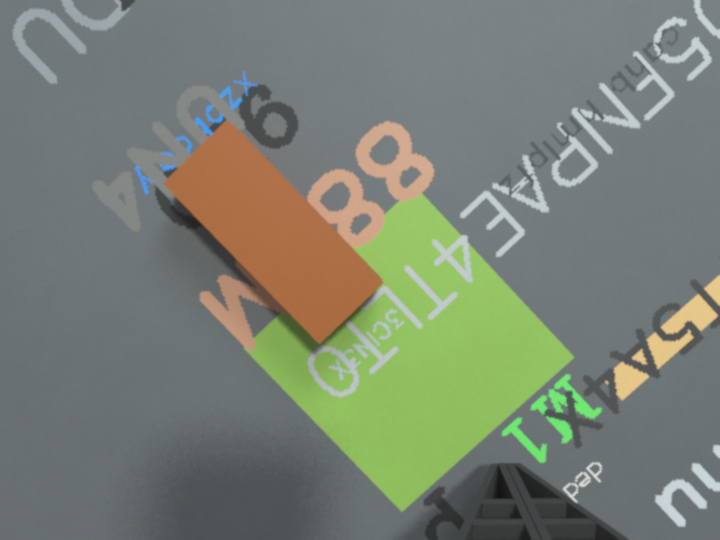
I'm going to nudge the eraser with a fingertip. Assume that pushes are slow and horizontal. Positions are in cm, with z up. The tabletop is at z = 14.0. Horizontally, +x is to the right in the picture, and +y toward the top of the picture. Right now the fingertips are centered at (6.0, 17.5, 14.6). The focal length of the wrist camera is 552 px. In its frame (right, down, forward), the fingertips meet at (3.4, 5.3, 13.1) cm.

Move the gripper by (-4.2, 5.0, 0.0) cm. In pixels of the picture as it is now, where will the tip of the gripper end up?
(328, 283)

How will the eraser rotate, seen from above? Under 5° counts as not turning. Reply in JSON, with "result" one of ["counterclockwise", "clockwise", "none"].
{"result": "none"}

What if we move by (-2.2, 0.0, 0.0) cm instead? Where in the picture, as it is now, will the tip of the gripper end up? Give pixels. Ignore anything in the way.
(411, 491)
